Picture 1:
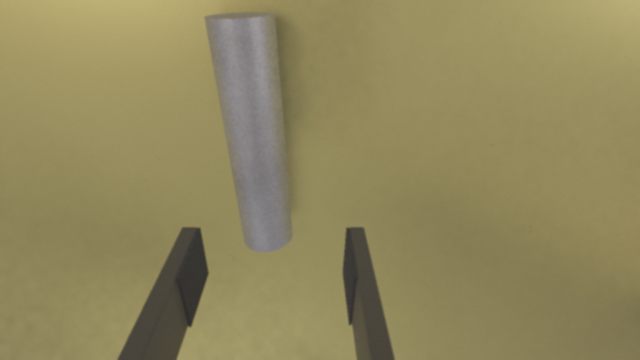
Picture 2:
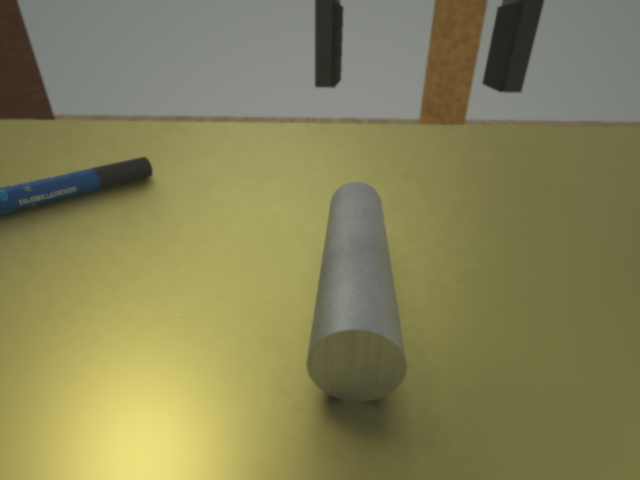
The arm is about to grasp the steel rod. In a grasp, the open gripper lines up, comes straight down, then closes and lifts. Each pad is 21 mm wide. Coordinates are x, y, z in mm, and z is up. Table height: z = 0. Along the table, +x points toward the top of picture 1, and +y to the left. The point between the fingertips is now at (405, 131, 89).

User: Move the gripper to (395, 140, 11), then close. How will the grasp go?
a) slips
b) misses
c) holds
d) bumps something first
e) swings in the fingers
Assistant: c

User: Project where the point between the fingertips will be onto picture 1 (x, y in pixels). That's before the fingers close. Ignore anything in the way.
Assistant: (269, 170)

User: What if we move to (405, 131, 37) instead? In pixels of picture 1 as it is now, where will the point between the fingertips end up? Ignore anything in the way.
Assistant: (283, 177)

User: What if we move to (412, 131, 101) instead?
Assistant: (270, 260)
